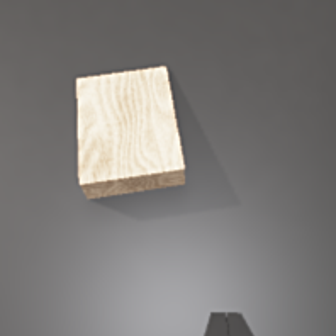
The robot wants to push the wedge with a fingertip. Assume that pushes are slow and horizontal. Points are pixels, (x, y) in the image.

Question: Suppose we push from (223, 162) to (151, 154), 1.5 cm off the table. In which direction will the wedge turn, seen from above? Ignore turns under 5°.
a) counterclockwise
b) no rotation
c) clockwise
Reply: c
